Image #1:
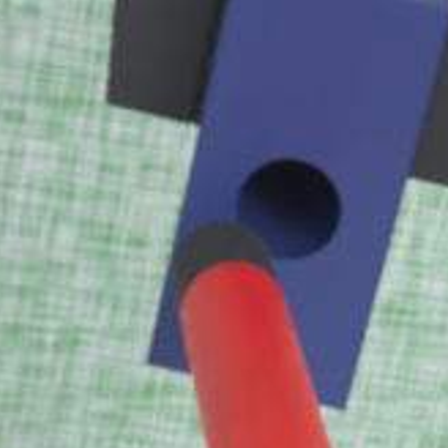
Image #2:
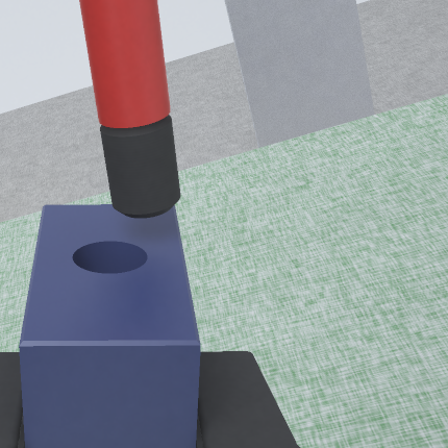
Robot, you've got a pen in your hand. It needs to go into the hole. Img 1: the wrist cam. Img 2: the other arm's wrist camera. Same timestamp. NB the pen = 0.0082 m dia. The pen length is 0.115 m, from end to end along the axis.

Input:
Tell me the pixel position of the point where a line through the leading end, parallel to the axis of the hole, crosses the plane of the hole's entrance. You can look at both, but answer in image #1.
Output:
x=224, y=247
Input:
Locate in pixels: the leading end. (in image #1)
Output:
x=220, y=265
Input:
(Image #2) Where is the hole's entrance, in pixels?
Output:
x=109, y=256
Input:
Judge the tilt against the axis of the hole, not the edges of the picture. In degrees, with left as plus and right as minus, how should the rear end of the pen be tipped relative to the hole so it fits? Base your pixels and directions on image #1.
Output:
+8.3°
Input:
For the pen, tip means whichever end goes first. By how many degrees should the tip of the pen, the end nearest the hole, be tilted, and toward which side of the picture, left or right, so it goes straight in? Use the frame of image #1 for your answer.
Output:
8.3° to the right
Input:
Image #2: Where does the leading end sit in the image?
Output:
x=147, y=206
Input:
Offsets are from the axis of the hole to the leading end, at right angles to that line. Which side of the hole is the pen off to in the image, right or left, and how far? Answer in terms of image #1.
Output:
Left, 5 mm
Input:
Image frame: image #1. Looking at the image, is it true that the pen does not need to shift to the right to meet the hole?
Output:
No
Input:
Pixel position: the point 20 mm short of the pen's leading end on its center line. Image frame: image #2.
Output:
x=123, y=39
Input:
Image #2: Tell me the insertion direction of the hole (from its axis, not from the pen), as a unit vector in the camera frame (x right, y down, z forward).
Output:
[0.02, 0.89, 0.46]
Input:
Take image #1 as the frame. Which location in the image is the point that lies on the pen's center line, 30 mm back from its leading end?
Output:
x=256, y=403
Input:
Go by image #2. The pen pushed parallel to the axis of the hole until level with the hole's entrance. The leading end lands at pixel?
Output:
x=146, y=240
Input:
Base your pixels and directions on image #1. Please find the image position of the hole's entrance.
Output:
x=288, y=209
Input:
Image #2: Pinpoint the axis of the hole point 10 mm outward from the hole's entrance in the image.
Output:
x=109, y=176
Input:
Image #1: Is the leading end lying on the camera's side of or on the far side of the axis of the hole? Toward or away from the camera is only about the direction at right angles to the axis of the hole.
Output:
far side
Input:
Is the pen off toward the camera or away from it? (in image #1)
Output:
away
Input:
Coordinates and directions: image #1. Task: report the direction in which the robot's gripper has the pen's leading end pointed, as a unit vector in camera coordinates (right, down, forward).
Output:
[-0.11, -0.44, 0.89]
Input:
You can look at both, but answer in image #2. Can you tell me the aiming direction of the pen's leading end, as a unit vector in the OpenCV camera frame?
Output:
[0.16, 0.86, 0.48]
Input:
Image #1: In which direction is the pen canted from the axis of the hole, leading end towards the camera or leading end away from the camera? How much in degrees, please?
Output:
away, 1.3 degrees
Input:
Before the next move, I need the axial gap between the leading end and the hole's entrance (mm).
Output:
4 mm
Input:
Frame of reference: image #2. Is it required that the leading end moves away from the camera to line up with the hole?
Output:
no
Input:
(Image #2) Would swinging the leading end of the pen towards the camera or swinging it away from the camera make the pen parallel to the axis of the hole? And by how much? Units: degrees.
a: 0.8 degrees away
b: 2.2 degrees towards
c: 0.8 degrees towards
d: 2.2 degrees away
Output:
b
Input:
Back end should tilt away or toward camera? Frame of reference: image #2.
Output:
away
